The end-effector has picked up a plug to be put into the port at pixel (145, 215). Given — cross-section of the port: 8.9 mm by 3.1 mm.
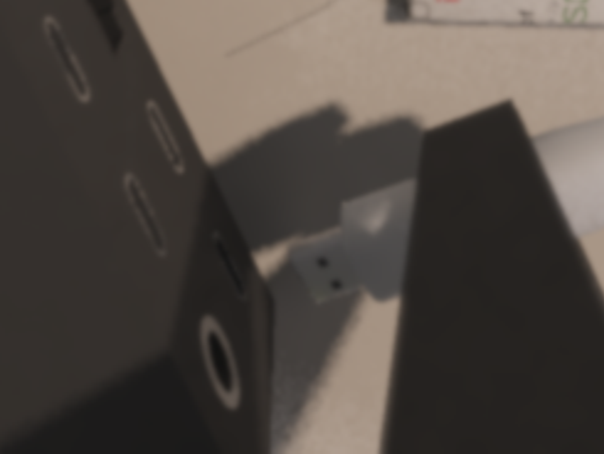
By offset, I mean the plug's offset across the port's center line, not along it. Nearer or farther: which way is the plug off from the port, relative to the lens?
Farther

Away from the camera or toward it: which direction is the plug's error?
Away from the camera.

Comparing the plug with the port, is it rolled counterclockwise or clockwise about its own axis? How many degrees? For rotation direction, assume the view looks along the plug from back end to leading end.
13° counterclockwise

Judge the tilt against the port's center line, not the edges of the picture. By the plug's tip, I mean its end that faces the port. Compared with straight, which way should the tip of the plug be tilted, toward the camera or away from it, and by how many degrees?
Toward the camera, 6°

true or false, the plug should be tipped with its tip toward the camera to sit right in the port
true

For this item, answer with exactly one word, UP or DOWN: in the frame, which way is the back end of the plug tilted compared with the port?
DOWN
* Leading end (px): (301, 274)
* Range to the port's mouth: 12.6 cm
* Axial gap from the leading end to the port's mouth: 11 mm
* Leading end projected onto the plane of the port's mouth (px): (207, 311)
